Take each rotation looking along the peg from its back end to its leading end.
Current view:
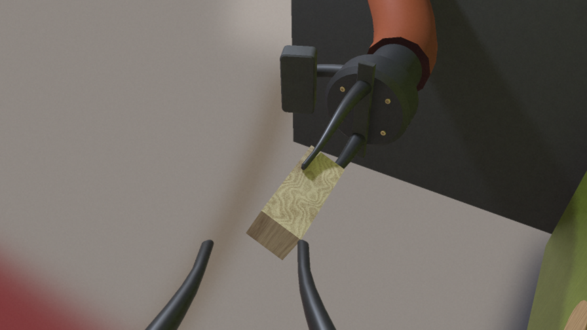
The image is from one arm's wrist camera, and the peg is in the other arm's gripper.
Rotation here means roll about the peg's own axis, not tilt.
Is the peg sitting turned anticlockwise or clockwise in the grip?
anticlockwise

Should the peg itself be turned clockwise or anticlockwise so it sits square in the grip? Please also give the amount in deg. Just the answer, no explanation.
clockwise, 26°
